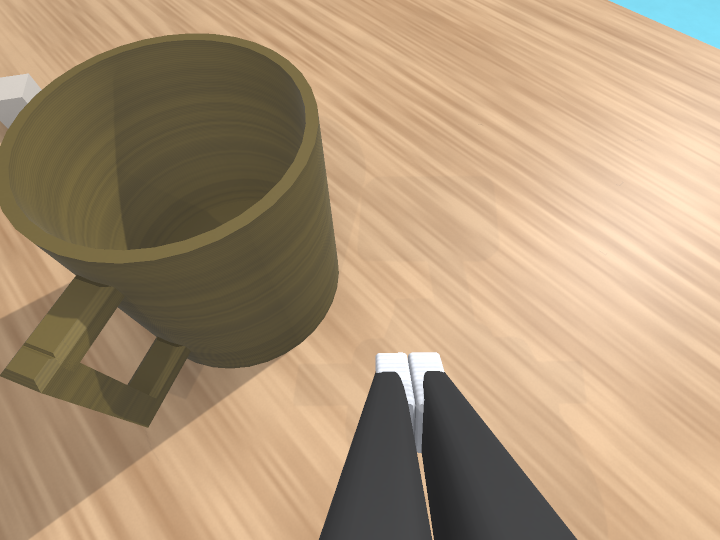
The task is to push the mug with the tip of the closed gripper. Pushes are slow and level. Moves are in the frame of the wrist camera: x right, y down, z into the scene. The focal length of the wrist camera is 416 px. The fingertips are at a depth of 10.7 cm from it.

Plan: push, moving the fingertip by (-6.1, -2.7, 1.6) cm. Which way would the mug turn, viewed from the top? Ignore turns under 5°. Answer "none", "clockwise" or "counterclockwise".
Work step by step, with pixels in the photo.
The push goes from (406, 375) to (194, 271).
In the photo, it goes mostly left.
The center of mass is at (211, 242). Projected to the push's height, it's at (188, 204).
The push's line passes below the center of mass.
Pushing left, below the center of mass, turns it clockwise.
Answer: clockwise

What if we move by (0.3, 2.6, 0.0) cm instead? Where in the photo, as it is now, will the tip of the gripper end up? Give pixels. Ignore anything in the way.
(417, 476)

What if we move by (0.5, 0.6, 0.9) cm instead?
(422, 388)
